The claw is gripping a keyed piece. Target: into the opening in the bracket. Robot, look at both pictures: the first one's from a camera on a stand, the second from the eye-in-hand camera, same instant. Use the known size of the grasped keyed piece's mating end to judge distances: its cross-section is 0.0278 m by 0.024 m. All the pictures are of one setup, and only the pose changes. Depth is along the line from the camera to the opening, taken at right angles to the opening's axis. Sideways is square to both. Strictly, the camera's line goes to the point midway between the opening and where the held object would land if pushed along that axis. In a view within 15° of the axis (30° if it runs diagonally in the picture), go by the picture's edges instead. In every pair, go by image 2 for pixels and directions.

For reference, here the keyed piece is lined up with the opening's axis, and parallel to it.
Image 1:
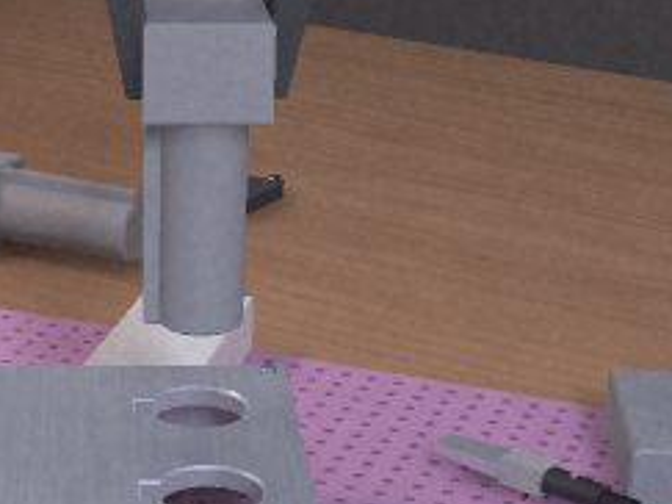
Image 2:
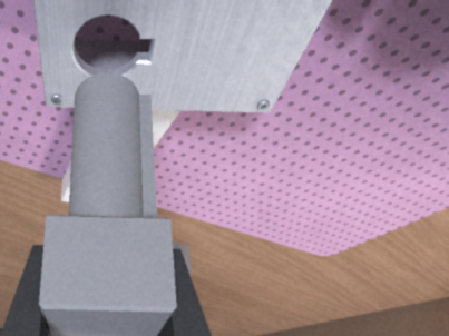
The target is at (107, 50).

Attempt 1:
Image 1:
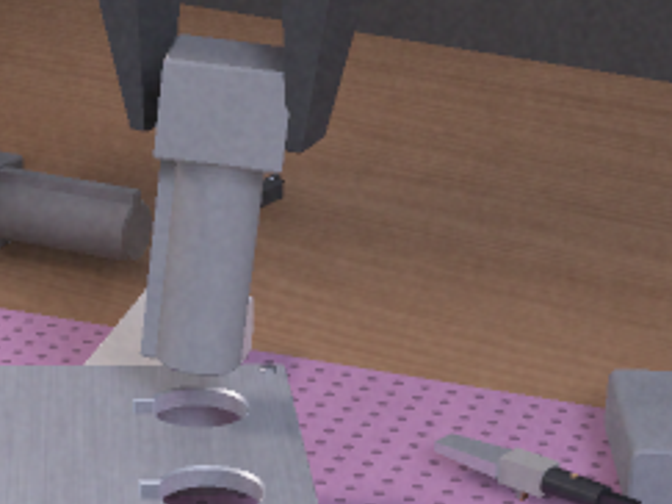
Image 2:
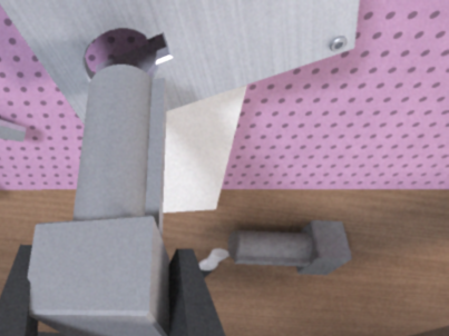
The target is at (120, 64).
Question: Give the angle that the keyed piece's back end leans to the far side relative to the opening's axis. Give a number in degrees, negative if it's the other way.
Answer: 3

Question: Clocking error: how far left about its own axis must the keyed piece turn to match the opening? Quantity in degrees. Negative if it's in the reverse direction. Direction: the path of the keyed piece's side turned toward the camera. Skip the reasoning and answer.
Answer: 8

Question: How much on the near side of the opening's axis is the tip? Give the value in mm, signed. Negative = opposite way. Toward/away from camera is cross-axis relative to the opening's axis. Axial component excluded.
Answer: 0.6

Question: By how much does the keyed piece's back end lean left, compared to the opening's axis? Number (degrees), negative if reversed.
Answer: 4

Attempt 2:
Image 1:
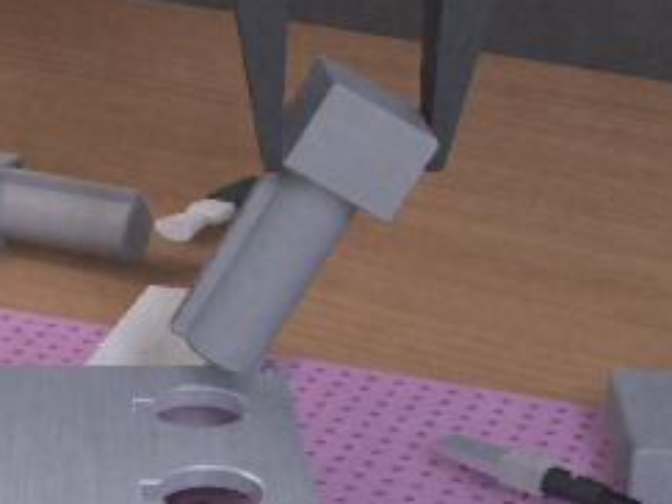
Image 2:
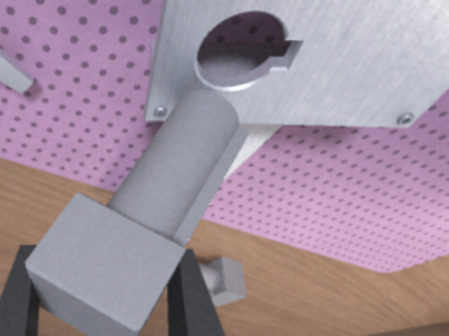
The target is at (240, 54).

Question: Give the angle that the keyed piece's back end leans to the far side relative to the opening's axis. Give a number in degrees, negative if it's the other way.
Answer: -13

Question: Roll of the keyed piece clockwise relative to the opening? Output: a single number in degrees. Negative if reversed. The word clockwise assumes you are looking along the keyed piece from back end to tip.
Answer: 0

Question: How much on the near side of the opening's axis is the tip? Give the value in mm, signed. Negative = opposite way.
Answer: -15.3

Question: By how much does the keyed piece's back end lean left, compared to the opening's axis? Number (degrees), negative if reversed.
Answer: 27

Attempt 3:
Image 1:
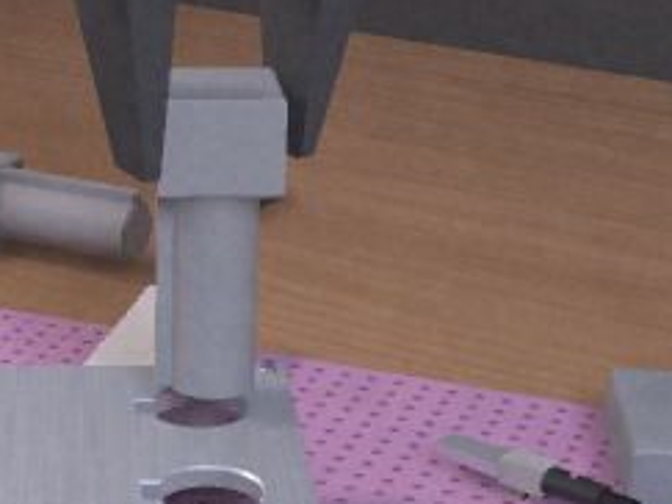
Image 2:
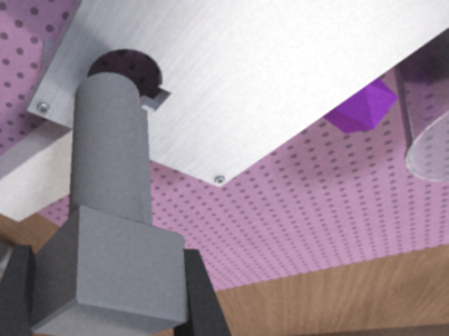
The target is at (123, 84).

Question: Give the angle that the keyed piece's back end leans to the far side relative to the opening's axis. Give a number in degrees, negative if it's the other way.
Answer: 0

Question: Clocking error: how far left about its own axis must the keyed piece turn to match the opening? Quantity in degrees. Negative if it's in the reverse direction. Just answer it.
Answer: -1

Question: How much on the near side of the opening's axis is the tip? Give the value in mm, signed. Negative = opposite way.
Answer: -2.4

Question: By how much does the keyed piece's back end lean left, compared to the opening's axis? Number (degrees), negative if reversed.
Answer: 0

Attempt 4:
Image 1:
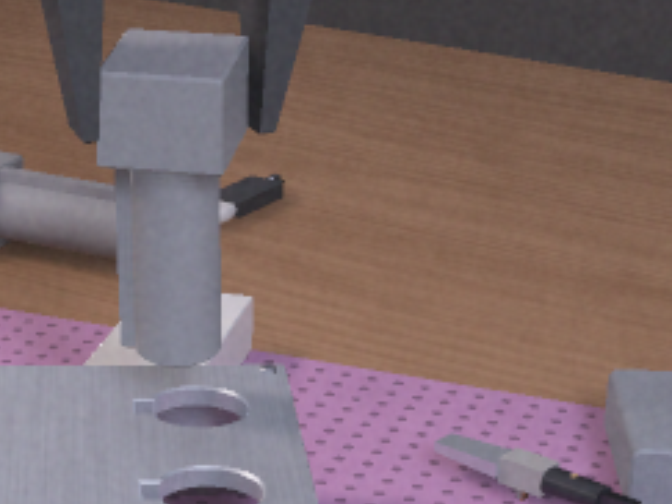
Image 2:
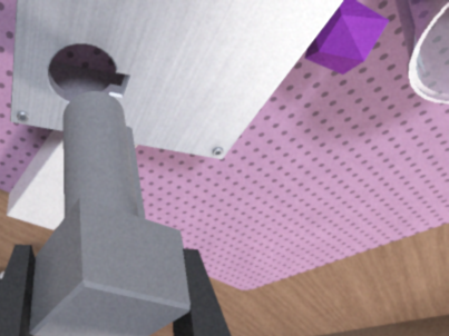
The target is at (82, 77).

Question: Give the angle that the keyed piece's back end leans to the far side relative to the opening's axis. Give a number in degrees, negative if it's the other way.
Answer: -6

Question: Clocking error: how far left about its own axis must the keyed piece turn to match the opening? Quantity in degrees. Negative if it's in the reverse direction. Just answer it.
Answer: 16

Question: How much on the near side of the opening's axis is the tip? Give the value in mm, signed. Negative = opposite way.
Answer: -5.2

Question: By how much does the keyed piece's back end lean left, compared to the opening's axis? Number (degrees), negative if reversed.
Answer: -3
